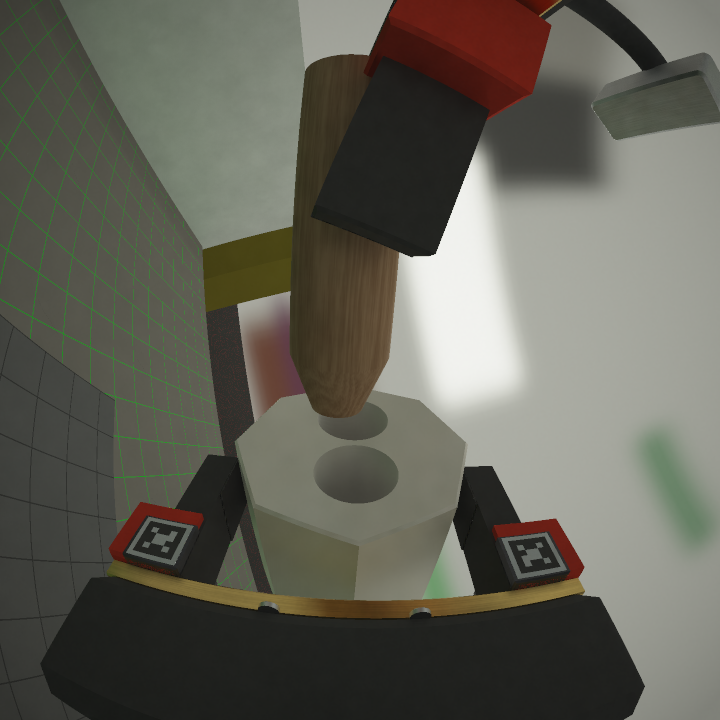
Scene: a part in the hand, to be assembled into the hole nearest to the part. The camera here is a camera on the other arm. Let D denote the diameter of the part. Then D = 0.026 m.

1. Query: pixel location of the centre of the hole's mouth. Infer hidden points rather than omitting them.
(356, 471)
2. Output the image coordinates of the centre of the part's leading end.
(336, 405)
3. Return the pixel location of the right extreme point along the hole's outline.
(398, 472)
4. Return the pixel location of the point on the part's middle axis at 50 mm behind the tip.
(347, 217)
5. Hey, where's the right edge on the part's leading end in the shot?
(362, 406)
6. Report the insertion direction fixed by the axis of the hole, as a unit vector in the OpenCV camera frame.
[-0.05, 0.90, 0.43]
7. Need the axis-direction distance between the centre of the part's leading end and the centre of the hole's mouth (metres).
0.0244 m
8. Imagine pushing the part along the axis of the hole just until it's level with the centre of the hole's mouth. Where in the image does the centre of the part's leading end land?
(335, 469)
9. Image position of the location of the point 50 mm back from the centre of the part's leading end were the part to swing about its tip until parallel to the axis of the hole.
(343, 217)
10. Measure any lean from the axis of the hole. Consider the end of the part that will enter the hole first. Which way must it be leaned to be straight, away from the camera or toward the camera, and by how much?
Away from the camera, 5°
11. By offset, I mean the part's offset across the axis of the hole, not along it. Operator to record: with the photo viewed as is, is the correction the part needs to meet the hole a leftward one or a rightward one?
Rightward
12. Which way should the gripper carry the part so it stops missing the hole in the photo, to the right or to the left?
It should carry it to the right.
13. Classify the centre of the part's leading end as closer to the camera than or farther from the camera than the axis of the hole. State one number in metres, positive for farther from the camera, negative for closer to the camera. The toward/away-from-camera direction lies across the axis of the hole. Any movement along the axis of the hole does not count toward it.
0.0008
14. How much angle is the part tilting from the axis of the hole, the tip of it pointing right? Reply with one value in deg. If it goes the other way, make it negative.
-1
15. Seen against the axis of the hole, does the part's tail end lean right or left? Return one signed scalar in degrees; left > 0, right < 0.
-1
